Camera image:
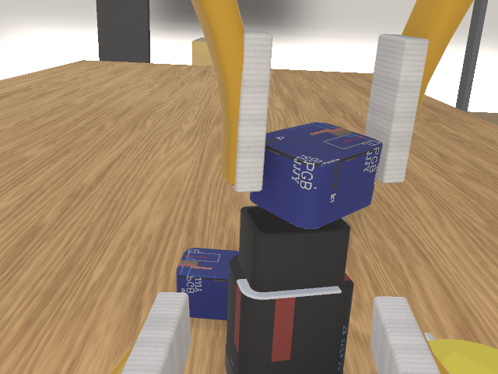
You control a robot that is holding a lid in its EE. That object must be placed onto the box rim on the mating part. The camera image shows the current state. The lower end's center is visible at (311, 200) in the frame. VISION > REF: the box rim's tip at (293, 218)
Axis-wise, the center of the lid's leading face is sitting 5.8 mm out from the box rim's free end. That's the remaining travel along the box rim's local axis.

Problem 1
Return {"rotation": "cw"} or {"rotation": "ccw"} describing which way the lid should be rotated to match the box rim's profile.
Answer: {"rotation": "cw"}
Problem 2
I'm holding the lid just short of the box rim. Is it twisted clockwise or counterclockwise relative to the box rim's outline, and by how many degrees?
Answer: Counterclockwise, 30 degrees.
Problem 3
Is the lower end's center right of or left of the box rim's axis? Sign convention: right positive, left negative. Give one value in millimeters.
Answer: 4.8
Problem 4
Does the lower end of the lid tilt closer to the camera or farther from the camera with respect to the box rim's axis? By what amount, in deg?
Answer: farther, 5°
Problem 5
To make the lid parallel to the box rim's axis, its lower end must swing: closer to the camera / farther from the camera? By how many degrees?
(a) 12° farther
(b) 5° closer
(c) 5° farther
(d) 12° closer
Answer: b
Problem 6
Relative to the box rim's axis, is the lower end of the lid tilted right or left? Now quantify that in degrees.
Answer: left, 2°
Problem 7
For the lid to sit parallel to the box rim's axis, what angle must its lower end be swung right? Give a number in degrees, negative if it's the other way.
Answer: 2
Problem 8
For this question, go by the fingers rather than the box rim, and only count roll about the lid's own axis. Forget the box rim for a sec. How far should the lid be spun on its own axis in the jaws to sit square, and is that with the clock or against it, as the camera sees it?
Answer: 26 degrees with the clock
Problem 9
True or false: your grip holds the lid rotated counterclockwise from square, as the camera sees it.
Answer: True
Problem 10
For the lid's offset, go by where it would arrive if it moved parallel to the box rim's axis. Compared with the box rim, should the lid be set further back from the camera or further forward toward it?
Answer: Further forward
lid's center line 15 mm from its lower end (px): (317, 154)
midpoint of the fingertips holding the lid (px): (314, 178)
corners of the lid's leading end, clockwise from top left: (242, 197), (313, 174), (377, 202), (308, 233)
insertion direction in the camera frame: [-0.04, 0.95, 0.32]
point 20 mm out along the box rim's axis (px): (298, 155)
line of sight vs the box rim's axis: 68°
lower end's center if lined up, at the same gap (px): (295, 200)
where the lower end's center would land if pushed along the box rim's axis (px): (309, 217)
